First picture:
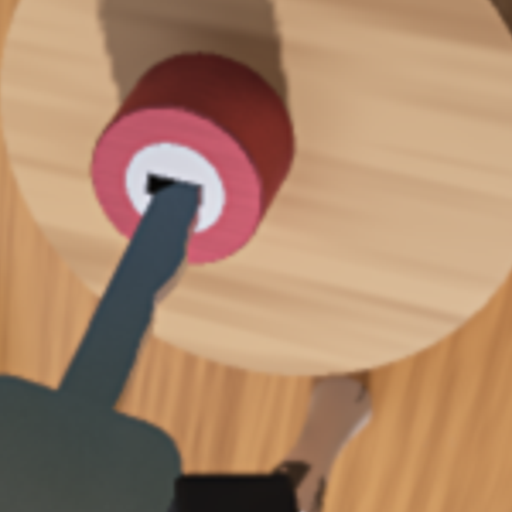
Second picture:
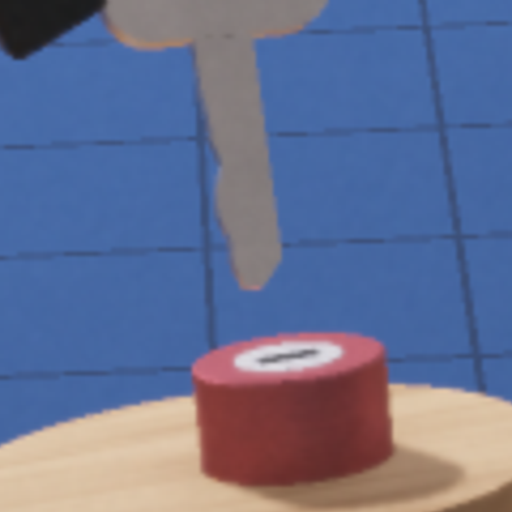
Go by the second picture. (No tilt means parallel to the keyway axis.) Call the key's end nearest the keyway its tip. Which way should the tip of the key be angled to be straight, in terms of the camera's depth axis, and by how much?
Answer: Away from the camera, 21°
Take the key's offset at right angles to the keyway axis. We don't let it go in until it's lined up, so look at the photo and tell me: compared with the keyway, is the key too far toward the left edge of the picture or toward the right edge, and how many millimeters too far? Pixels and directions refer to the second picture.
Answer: Toward the left edge, 3.3 mm
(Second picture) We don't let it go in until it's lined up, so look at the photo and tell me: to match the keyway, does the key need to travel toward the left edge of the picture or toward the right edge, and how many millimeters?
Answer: Toward the right edge, 3.3 mm
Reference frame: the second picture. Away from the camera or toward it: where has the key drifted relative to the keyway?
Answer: Toward it
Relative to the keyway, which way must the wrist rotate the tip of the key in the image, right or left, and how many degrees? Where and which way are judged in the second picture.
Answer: Left, 2 degrees
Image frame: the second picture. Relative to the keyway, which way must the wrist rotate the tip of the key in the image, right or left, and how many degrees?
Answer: Left, 2 degrees
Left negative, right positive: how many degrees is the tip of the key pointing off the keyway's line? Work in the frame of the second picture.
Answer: 2°
